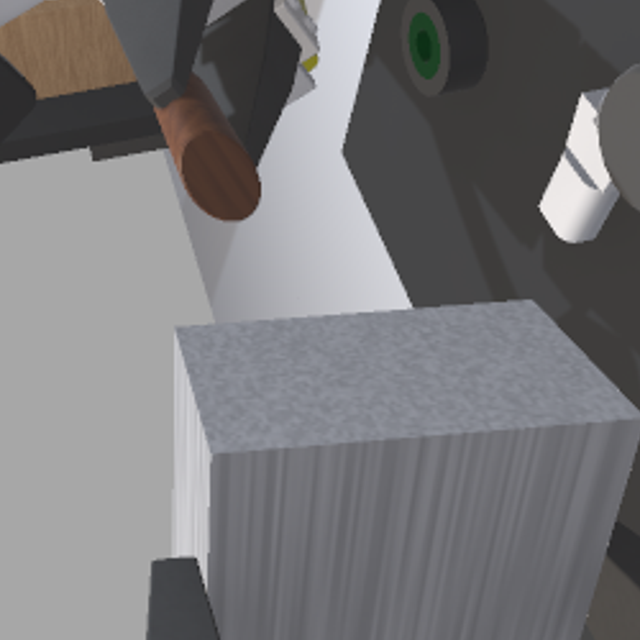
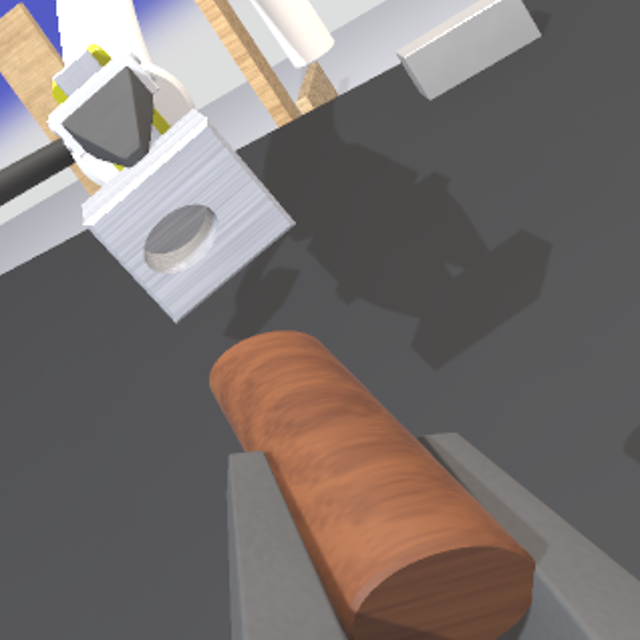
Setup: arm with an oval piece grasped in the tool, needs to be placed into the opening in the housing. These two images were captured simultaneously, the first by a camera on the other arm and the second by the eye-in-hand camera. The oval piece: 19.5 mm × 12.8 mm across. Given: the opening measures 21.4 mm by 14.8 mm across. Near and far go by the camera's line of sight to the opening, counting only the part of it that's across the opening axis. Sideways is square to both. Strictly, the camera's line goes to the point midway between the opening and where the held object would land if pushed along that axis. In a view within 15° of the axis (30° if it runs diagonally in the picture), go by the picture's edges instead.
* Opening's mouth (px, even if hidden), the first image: (346, 425)
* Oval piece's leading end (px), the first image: (220, 178)
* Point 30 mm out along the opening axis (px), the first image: (272, 279)
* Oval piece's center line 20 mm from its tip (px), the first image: (202, 141)
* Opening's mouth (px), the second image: (181, 239)
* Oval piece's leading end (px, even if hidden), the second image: (268, 369)
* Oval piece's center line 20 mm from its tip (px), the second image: (324, 443)
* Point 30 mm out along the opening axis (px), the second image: (205, 284)
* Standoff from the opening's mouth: 67 mm
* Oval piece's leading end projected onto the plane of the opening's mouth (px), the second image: (190, 235)
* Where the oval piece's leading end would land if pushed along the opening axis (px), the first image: (351, 442)

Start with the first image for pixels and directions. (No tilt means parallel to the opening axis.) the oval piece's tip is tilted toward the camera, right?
yes

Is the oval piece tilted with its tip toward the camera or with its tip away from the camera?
It's tilted 4° with its tip toward the camera.

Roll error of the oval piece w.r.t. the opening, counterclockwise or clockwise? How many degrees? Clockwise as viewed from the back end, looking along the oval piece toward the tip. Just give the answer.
32° clockwise

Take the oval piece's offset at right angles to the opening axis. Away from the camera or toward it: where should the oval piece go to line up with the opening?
Toward it

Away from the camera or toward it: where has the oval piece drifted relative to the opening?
Away from it

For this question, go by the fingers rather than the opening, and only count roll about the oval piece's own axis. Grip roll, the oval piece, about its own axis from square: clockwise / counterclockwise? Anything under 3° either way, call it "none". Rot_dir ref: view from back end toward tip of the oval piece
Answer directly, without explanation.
Counterclockwise
